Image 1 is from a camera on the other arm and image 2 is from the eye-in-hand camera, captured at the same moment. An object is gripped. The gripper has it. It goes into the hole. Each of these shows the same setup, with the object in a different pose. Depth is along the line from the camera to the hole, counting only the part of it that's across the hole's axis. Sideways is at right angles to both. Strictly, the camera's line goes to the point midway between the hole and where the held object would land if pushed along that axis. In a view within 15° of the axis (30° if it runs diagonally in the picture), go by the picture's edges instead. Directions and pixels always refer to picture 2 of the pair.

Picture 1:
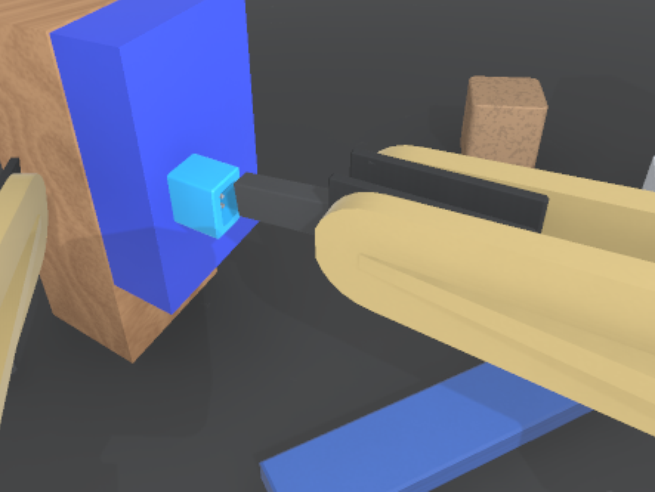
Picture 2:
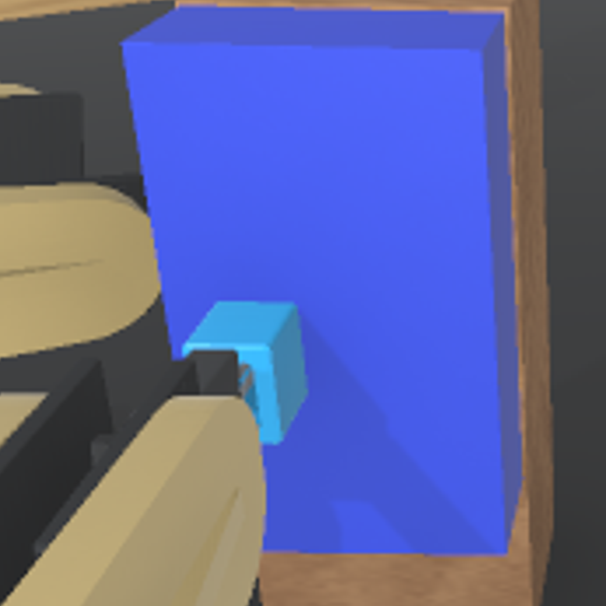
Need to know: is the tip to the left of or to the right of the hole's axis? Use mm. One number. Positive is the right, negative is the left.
-2.2
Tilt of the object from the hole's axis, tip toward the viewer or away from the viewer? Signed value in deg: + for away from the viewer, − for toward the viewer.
6
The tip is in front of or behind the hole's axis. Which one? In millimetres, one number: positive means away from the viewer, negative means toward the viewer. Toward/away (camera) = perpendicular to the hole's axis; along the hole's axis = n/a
-3.2

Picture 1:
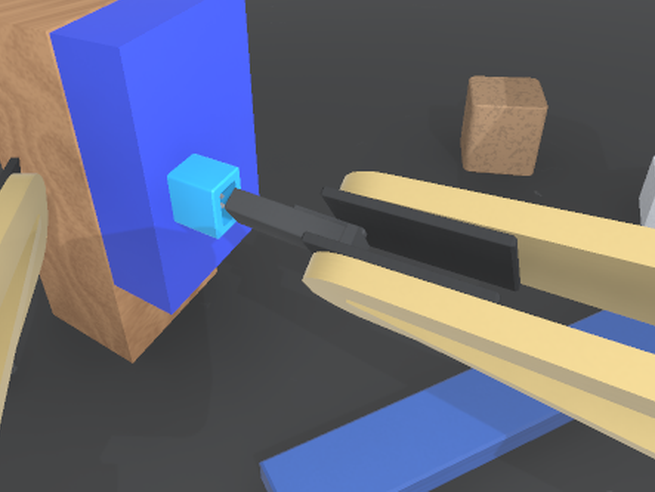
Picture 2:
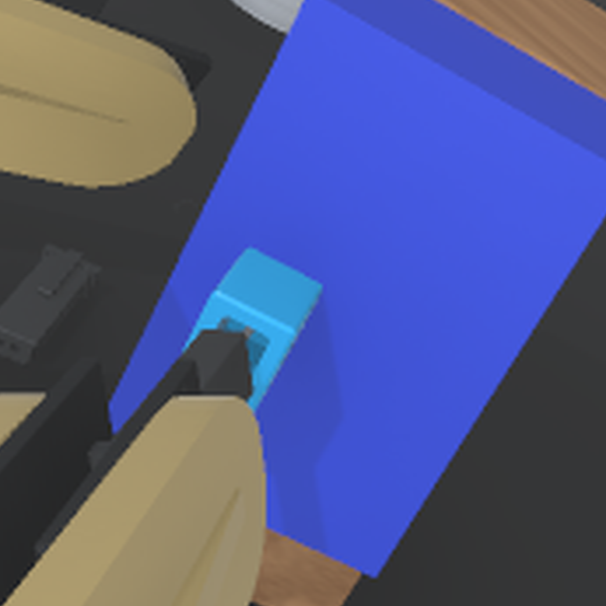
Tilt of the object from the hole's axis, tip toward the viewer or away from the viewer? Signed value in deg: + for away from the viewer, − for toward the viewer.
1
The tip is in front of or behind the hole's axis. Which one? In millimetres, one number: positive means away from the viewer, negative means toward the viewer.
-0.3
